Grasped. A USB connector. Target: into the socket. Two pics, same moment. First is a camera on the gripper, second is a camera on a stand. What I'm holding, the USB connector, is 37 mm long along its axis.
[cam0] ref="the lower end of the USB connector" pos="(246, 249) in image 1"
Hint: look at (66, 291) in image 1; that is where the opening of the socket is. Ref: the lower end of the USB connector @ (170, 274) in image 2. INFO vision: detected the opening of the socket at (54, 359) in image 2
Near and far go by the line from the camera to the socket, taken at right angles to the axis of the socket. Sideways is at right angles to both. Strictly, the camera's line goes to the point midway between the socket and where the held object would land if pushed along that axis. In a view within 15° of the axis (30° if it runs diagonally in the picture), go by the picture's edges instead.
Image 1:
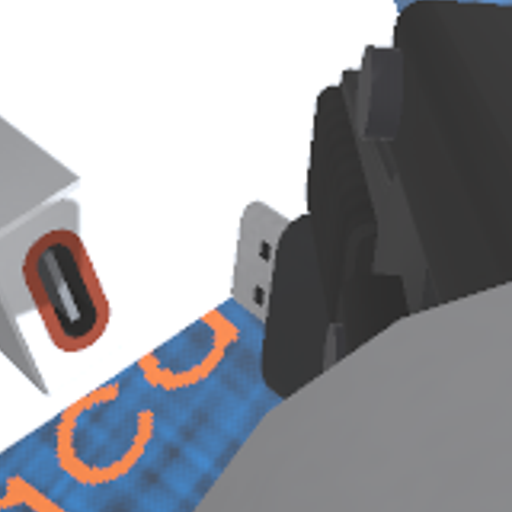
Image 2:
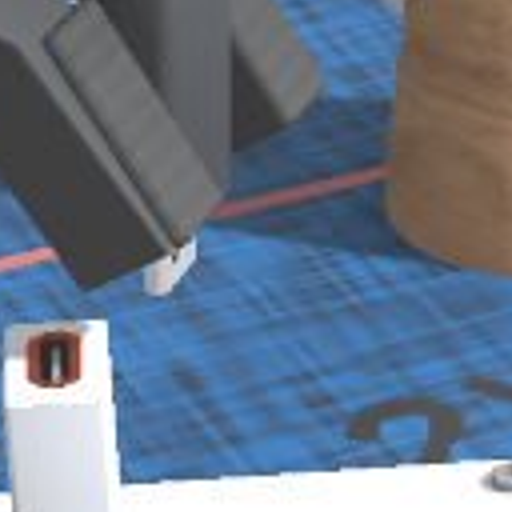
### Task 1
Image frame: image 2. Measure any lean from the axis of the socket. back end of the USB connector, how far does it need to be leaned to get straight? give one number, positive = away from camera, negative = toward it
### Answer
+5°

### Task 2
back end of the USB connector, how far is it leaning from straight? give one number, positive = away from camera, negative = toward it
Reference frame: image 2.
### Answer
-5°

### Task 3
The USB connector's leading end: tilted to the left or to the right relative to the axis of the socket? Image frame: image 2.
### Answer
Left

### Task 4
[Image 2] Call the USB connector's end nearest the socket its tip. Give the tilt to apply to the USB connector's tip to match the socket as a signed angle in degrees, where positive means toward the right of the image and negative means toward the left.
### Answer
+3°

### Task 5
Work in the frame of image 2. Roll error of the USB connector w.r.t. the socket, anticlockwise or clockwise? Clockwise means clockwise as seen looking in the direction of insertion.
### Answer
Clockwise

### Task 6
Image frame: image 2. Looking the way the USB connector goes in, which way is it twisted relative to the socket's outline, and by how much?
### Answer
Clockwise, 25°

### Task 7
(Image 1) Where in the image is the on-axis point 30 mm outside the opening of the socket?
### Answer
(299, 498)

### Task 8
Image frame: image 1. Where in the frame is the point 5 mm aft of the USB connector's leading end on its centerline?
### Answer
(290, 280)

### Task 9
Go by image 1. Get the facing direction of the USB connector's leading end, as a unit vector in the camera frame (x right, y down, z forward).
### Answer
[-0.50, -0.32, 0.80]

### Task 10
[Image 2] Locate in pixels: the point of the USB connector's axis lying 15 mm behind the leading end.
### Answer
(169, 140)

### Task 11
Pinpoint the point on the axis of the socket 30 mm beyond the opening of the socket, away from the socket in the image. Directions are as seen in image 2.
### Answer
(29, 77)

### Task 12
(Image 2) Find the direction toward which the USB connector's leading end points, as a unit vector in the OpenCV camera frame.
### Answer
[-0.04, 0.84, 0.55]

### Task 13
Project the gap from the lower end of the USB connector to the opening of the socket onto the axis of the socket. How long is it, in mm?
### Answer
8.1 mm

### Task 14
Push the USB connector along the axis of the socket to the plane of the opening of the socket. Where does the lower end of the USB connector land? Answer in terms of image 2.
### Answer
(175, 349)

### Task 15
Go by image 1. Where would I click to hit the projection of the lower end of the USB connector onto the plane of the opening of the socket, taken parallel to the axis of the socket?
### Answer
(187, 206)

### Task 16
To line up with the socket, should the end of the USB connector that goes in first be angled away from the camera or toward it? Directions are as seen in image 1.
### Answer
away
